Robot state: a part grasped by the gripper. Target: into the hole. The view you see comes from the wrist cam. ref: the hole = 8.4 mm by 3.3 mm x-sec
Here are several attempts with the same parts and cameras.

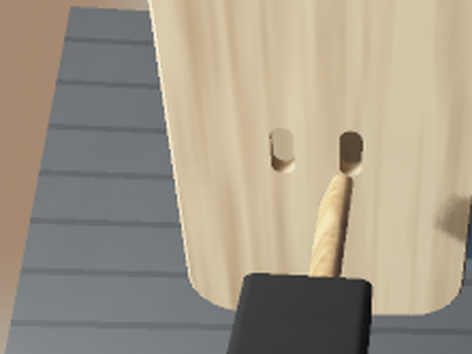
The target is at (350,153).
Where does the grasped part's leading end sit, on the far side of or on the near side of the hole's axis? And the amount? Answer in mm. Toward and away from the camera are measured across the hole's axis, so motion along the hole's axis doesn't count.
1 mm to the near side
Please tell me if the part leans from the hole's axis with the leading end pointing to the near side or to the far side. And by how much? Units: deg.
1 degree to the near side
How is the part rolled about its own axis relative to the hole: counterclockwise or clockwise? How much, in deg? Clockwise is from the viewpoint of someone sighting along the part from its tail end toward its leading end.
19 degrees clockwise
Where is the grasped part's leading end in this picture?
(336,194)

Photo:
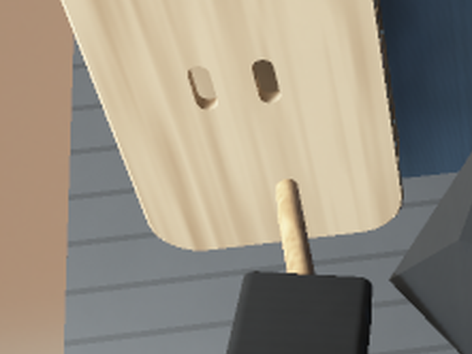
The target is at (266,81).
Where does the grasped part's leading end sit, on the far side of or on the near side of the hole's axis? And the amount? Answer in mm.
1 mm to the near side
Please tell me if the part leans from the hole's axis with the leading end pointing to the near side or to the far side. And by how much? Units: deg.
2 degrees to the far side
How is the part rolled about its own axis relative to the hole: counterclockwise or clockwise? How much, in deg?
8 degrees clockwise
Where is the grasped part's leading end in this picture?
(287,201)

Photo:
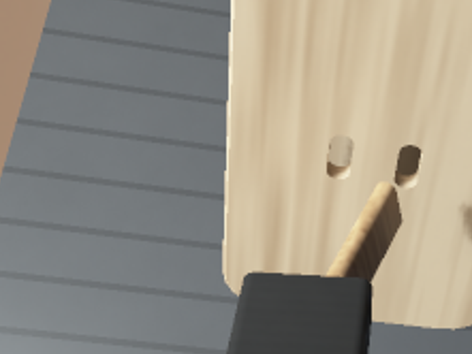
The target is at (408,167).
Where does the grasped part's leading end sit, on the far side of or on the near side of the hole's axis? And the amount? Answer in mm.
0 mm
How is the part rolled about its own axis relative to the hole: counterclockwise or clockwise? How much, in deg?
17 degrees counterclockwise
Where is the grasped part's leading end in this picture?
(389,204)

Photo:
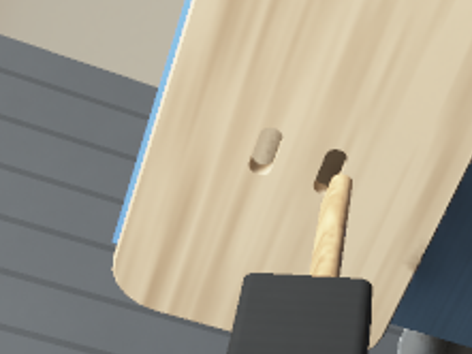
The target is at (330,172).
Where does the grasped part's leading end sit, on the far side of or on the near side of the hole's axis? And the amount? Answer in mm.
4 mm to the near side
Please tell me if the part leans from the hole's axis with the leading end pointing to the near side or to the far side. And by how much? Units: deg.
9 degrees to the near side
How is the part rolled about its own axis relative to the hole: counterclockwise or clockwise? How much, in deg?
1 degree counterclockwise
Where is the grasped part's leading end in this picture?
(336,194)

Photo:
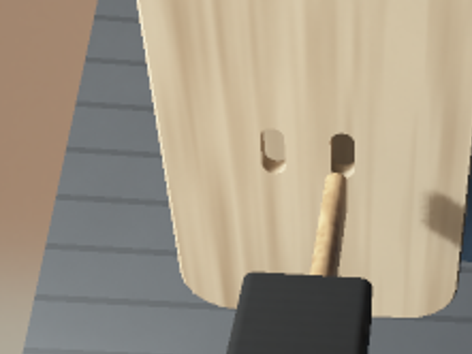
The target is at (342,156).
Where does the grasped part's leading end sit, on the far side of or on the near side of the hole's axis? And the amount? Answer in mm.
0 mm
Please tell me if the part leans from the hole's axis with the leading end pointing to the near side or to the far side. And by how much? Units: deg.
0 degrees
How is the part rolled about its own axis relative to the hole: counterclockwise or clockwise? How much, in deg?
0 degrees
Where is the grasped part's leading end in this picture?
(336,194)

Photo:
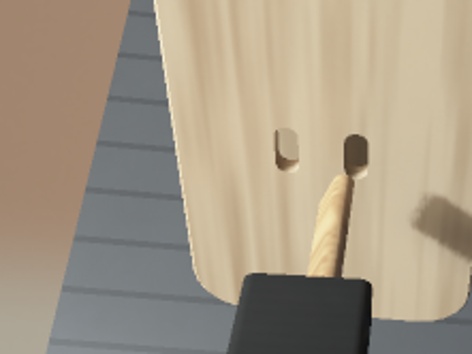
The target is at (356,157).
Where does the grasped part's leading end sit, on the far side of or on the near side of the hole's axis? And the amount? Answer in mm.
1 mm to the far side
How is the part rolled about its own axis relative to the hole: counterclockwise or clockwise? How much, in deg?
22 degrees clockwise
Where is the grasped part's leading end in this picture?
(336,194)

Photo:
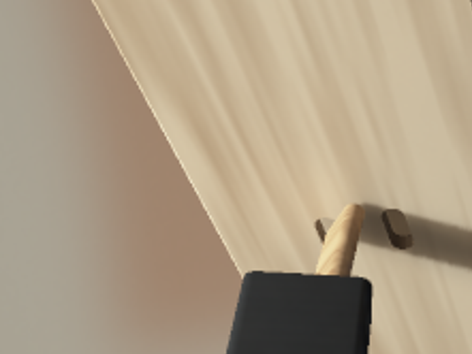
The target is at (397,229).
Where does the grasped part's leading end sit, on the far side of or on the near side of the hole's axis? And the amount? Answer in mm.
1 mm to the near side
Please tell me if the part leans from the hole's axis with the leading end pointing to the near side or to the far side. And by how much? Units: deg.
10 degrees to the far side
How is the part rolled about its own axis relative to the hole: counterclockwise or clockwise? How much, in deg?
44 degrees clockwise
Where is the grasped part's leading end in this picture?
(345,224)

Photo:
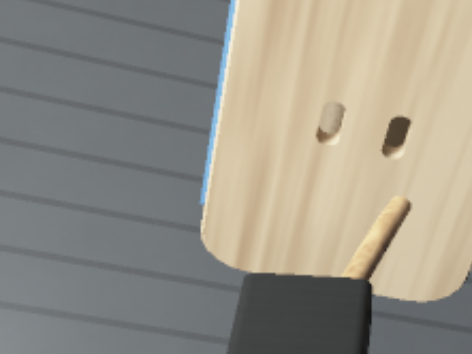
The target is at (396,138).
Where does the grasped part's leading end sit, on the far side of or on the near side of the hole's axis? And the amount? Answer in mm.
1 mm to the far side
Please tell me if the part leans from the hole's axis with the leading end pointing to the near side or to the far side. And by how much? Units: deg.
3 degrees to the far side
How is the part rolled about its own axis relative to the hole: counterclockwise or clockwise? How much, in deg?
14 degrees clockwise
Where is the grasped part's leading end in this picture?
(393,214)
